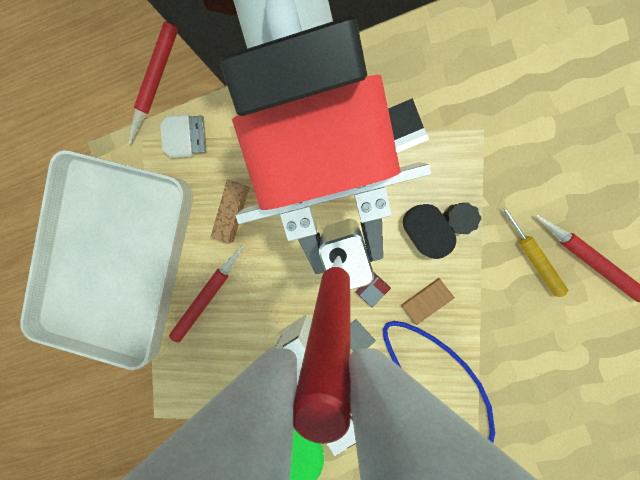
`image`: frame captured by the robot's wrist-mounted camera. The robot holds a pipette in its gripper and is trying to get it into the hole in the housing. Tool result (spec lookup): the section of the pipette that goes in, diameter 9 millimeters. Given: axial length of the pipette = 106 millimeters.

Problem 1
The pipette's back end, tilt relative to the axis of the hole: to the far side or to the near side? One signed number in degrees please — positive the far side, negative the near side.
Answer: 0
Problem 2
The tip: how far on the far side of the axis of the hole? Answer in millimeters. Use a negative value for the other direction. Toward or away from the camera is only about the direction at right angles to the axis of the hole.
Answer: -1.9
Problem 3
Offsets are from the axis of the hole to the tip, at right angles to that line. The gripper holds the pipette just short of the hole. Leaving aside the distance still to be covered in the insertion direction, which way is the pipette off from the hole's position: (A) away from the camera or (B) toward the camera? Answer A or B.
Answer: B
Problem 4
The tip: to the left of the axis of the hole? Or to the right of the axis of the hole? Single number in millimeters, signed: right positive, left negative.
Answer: 0.3
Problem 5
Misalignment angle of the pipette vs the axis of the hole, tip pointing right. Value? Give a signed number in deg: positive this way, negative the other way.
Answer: 3
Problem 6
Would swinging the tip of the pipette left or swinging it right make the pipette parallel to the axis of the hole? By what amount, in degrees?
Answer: 3° left
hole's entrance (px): (337, 256)
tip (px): (338, 257)
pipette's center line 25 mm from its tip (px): (336, 275)
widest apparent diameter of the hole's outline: 18 px
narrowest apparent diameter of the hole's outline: 17 px
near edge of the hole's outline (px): (337, 247)
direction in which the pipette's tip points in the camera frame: [0.10, -0.25, 0.96]
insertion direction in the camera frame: [0.05, -0.26, 0.97]
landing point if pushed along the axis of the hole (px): (338, 252)
